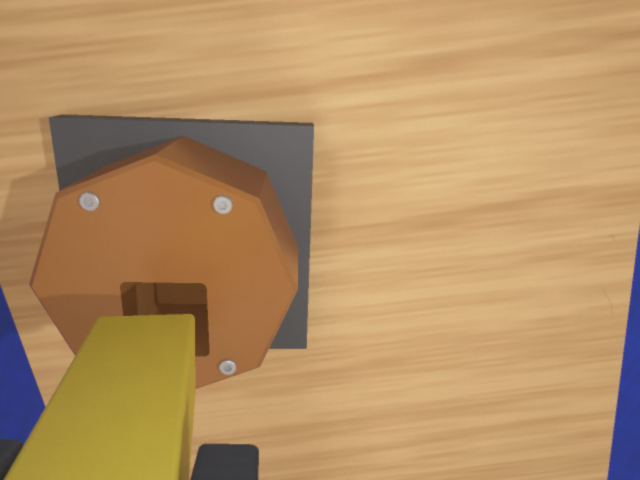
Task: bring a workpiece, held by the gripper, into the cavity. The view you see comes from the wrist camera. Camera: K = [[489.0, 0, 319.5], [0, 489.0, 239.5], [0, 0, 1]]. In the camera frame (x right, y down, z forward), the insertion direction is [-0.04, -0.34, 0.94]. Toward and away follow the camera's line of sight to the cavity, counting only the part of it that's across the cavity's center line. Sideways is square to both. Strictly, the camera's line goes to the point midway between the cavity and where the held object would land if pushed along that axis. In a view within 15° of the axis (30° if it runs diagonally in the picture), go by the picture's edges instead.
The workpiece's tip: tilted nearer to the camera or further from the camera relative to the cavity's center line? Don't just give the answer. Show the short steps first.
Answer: If it were straight, the workpiece would be seen about 37° from end-on
It's seen about 28° from end-on
Its tail end leans 37 - 28 = 9° nearer to the camera, so its tip points further from the camera
=> further
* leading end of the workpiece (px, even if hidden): (147, 357)
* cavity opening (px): (166, 320)
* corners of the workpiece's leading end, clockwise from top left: (99, 318), (192, 315), (193, 393), (103, 398)
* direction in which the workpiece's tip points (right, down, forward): [-0.20, -0.24, 0.95]
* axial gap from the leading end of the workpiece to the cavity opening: 20.2 mm
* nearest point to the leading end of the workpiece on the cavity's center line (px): (147, 357)
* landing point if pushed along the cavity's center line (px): (166, 320)
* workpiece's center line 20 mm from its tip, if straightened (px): (123, 406)
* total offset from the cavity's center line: 0.2 mm
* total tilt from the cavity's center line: 11°
